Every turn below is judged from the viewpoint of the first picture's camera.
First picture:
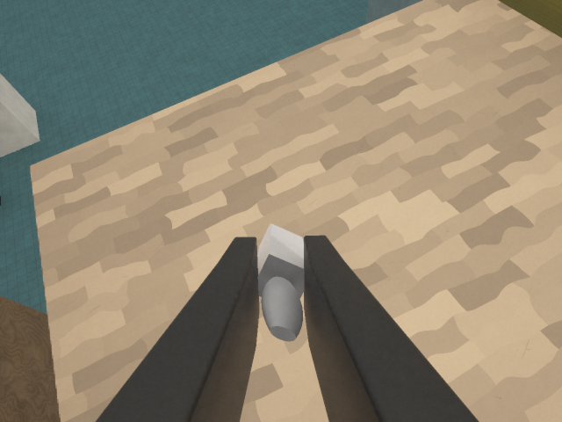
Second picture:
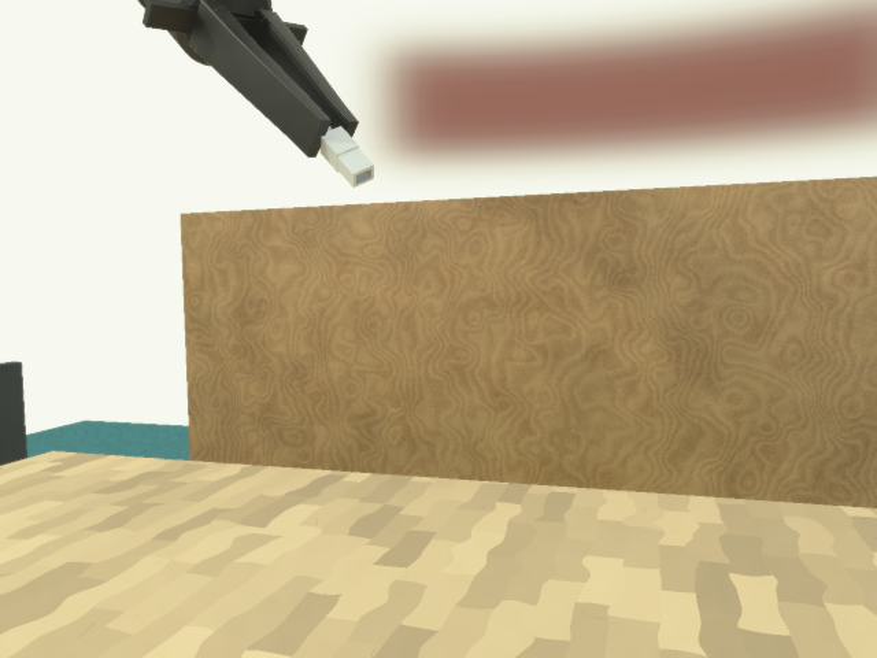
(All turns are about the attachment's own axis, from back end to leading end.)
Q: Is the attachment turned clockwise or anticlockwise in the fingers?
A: Clockwise

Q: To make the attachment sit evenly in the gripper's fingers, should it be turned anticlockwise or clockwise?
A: Anticlockwise
